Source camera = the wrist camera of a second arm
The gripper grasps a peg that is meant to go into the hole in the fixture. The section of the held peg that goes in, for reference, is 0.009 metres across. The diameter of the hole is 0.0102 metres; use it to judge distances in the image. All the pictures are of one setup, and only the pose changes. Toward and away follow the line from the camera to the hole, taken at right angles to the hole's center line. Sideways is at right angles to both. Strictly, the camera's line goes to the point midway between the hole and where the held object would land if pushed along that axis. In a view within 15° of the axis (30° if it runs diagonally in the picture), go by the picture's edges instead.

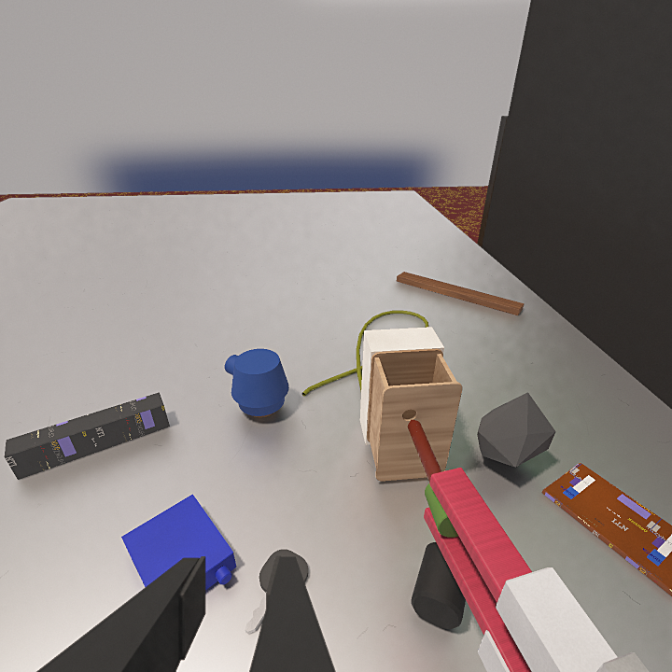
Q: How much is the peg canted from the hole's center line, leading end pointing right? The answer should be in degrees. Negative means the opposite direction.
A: -1.4
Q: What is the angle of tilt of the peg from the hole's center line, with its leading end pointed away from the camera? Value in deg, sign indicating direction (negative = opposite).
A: 3.8
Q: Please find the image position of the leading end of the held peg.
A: (412, 420)
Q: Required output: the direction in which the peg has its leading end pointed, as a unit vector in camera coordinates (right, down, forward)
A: [-0.11, -0.46, 0.88]

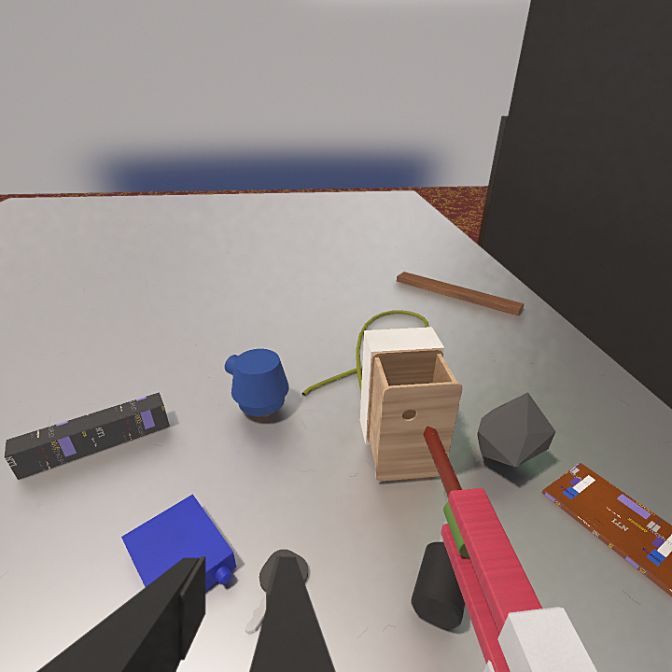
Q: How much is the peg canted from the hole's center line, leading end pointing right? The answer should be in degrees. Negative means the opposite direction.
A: 0.0
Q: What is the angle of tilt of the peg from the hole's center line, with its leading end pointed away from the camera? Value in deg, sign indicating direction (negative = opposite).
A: 0.0
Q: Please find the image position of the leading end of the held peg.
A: (427, 427)
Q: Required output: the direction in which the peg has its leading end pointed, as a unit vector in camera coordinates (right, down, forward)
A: [-0.11, -0.52, 0.85]

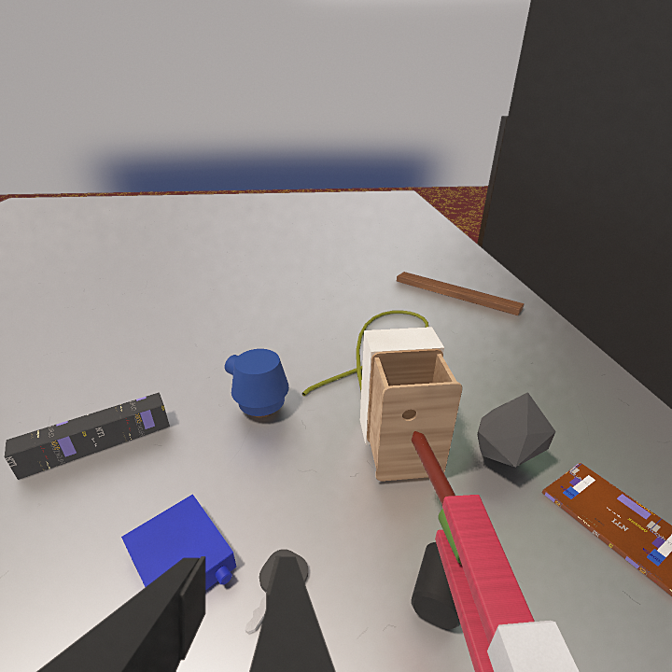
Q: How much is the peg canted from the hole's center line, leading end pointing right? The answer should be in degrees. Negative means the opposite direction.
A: -4.7
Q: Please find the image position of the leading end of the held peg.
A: (415, 432)
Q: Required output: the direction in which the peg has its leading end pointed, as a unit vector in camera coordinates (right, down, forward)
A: [-0.19, -0.51, 0.84]

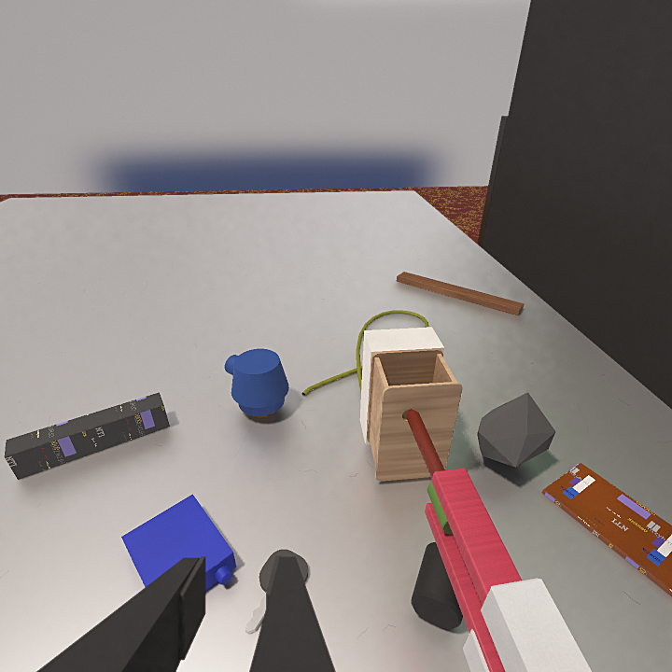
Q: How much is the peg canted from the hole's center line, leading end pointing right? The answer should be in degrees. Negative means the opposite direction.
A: -1.9
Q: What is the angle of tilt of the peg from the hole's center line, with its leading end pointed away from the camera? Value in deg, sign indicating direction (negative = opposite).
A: -3.8
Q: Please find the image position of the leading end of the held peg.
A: (410, 410)
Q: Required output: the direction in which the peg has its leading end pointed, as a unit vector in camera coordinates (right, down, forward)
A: [-0.16, -0.56, 0.81]

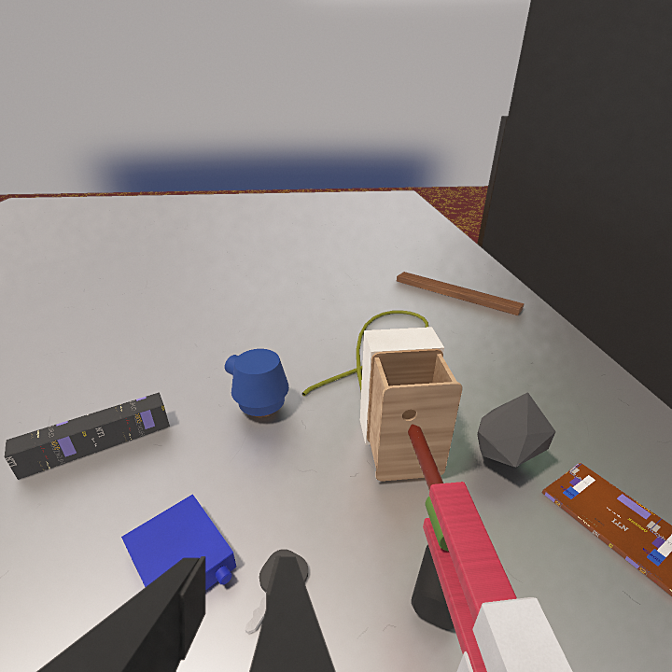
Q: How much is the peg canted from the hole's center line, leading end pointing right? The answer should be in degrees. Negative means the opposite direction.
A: -0.7
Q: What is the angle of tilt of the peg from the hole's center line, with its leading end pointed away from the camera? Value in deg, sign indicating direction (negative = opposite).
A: 1.6
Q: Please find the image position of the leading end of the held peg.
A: (412, 425)
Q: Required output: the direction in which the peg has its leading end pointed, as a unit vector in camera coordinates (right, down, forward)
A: [-0.11, -0.50, 0.86]

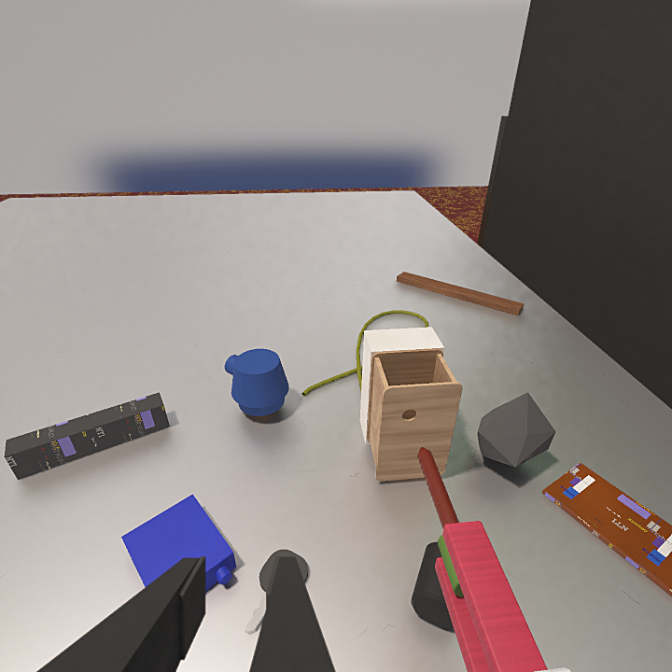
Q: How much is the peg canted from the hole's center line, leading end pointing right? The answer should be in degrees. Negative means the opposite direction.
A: 0.0
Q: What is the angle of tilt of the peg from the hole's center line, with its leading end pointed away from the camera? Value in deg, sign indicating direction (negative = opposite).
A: 0.0
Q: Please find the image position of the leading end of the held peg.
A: (421, 448)
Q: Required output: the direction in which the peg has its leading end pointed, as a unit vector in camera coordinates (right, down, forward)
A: [-0.11, -0.52, 0.85]
